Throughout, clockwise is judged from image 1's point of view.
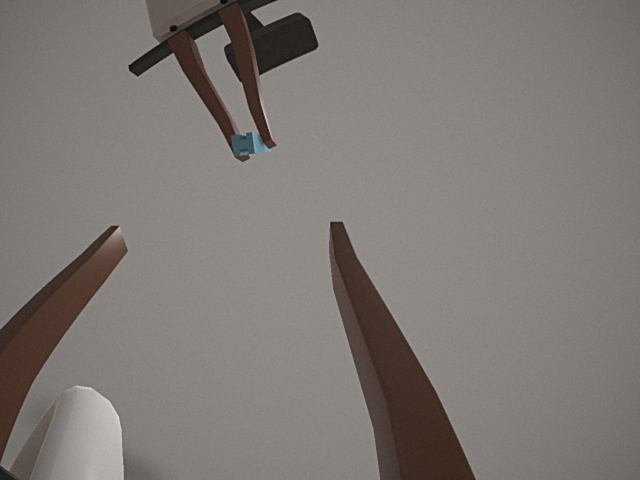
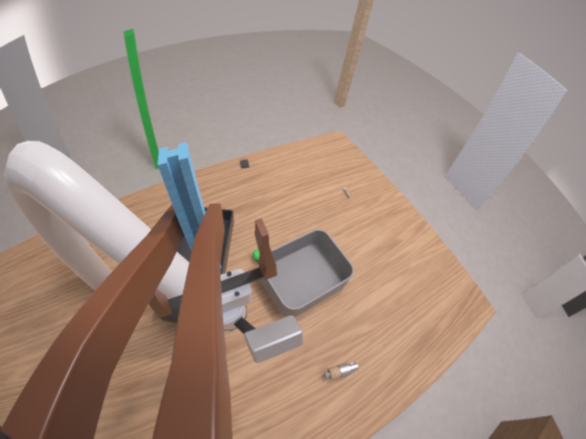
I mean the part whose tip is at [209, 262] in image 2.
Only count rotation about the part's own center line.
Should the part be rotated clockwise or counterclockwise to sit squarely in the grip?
Counterclockwise

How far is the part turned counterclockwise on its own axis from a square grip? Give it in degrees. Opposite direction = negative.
-17

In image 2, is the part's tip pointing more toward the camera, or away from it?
Away
